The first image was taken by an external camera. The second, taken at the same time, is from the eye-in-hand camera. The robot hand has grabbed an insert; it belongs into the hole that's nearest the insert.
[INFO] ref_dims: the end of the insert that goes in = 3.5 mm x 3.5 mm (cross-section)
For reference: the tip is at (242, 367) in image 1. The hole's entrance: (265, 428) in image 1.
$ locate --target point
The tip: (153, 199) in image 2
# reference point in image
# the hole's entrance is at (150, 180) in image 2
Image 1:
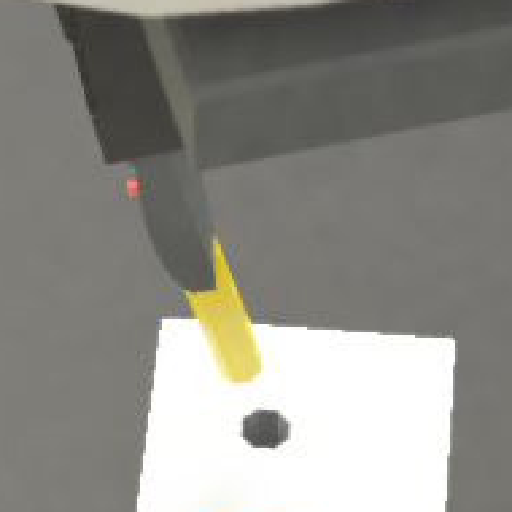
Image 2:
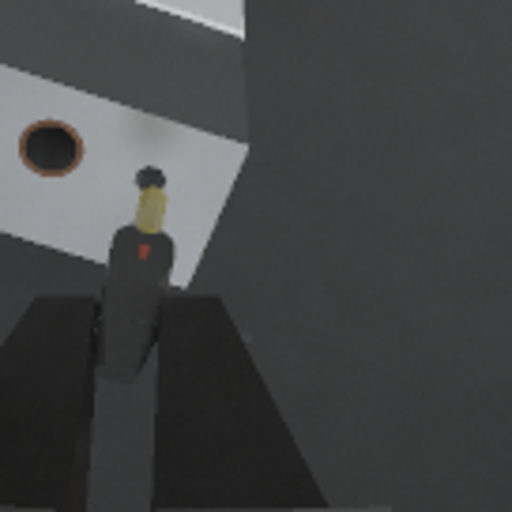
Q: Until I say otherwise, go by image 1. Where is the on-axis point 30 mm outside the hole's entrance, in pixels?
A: (271, 189)
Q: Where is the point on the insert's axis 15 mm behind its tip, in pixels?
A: (200, 265)
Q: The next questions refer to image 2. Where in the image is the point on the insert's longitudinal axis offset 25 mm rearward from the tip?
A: (139, 266)
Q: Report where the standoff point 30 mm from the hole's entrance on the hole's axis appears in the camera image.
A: (143, 311)
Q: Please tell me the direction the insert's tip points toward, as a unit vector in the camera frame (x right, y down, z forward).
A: [0.03, -0.13, 0.99]
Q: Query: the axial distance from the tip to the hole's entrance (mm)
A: 8.0
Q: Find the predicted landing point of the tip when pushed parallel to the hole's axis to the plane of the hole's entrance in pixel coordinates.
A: (154, 168)
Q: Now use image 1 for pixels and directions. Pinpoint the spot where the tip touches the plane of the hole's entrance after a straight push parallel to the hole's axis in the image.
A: (241, 427)
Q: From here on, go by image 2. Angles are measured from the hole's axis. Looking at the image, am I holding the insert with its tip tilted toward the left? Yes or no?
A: No
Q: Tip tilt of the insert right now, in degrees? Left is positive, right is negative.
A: -3°
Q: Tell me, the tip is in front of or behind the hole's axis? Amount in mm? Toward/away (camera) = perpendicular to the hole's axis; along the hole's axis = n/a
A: 1.9 mm in front
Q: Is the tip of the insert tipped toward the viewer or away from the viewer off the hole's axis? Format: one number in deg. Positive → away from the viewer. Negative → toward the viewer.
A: 14
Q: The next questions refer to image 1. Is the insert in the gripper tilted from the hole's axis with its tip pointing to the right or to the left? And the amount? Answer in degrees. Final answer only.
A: 13° right
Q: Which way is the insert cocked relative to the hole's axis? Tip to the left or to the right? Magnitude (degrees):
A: 13° right
